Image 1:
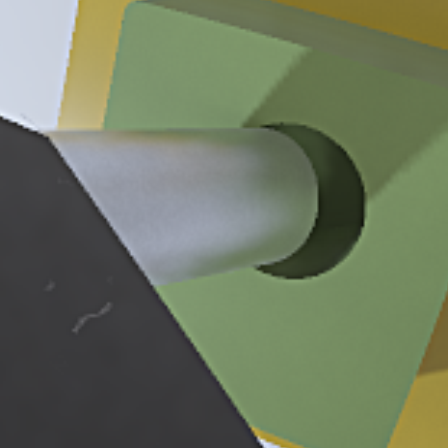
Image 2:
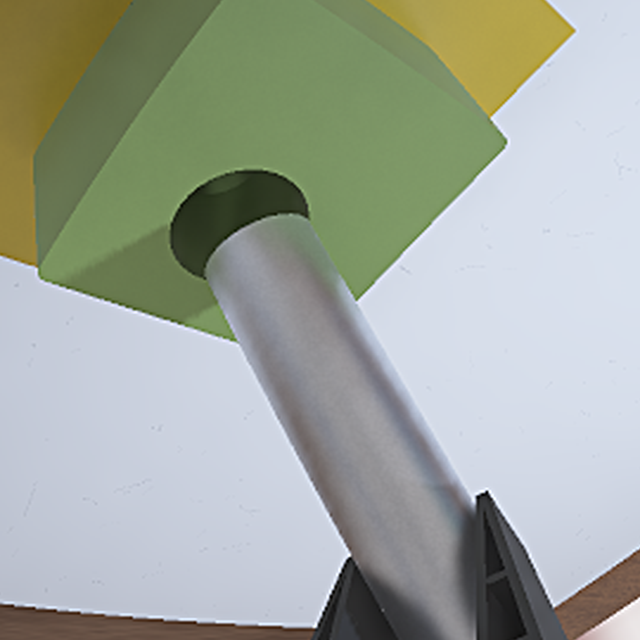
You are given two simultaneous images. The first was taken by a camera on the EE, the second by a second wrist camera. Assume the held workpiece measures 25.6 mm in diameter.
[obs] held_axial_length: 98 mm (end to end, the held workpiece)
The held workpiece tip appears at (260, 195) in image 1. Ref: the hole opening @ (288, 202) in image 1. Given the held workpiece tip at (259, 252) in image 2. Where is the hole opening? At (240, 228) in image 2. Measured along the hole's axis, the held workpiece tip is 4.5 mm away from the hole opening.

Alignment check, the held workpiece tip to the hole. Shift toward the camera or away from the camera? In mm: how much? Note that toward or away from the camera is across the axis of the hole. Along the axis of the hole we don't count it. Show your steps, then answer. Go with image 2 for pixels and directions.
Image 2: tip at (259, 252), hole at (240, 228)
Image 1: tip at (260, 195), hole at (288, 202)
Let g be the gap along the axis, d the offset away from image 2's camera, and s the offset to the right in image 2
s ≈ 2.1 mm
In image 2 it looks 6.3 mm out along the axis: 0.66 g + 0.75 d - 0.01 s = 6.3
In image 1 it looks -4.8 mm across the axis (right is positive): -0.98 d - 0.22 s = -4.8
Solving: g = 4.5 mm, d = 4.4 mm
Answer: toward, 4.4 mm
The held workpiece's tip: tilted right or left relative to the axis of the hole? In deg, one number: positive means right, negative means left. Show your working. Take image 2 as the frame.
Tip at (259, 252)
50 mm back along its center line: (369, 452)
If it were straight, that would be at (328, 435)
The difference has a component of 34.3 px right
At about 5.35 px/mm, that's 34.3 / 5.35 = 6.4 mm
Its tail end leans asin(6.4 / 50) = 7° that way, so its tip points left
Answer: -7
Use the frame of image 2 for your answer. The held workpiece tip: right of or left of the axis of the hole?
right
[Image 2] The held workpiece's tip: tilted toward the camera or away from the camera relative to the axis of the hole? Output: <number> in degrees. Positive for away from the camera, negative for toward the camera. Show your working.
If it were straight, the held workpiece would be seen about 43° from end-on
It's seen about 62° from end-on
Its tail end leans 62 - 43 = 19° away from the camera, so its tip points toward the camera
Answer: -19
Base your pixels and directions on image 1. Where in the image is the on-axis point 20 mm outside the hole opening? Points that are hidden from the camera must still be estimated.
(259, 233)
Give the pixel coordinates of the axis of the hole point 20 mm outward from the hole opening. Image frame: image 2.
(262, 290)
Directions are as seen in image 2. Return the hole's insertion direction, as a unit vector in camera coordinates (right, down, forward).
[-0.36, -0.74, 0.57]
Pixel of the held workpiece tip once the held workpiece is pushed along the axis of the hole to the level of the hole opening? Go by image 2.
(254, 239)
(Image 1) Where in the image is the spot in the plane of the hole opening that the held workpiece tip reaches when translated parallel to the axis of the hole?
(266, 189)
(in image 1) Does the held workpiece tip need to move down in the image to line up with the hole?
yes
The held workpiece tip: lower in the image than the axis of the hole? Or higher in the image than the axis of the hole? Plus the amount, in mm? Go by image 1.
higher, 1.9 mm
